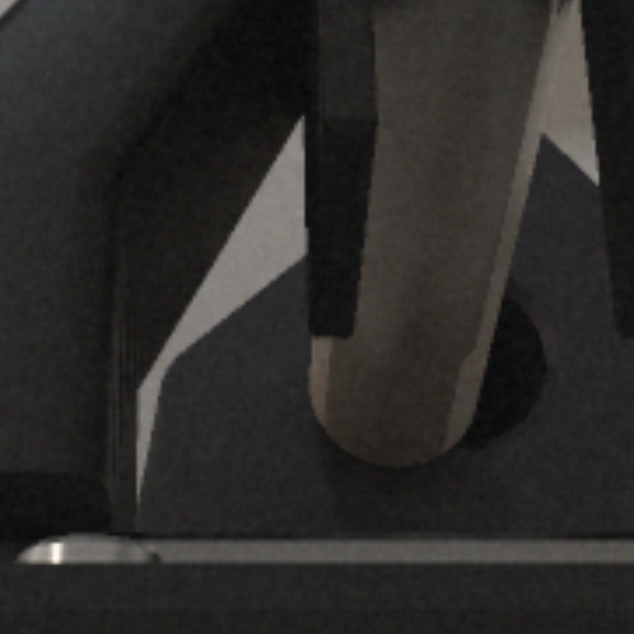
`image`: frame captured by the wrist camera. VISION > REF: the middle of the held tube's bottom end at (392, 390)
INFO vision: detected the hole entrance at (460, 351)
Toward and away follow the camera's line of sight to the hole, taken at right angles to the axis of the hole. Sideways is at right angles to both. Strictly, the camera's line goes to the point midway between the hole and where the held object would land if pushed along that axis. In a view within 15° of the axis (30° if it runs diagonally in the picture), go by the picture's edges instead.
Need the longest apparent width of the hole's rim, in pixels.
182

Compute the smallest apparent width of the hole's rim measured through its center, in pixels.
160

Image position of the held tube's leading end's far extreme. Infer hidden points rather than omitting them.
(420, 326)

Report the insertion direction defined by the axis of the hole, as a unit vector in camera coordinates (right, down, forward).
[-0.11, 0.59, 0.80]

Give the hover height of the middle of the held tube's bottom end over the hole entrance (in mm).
1.1

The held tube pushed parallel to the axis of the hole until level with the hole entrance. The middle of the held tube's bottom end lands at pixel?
(390, 396)

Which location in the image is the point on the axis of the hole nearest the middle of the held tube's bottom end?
(463, 345)

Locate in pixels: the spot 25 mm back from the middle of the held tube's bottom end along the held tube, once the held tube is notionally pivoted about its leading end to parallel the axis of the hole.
(453, 242)

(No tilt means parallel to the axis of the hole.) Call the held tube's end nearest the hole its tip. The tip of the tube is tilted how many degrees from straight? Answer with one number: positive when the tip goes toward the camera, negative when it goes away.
-3°

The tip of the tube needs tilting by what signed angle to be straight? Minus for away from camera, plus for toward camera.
+3°

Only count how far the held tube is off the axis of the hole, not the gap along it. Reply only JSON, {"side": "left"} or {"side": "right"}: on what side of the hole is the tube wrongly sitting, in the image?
{"side": "left"}

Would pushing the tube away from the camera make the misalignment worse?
No

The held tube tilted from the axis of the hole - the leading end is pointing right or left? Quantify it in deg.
5° right
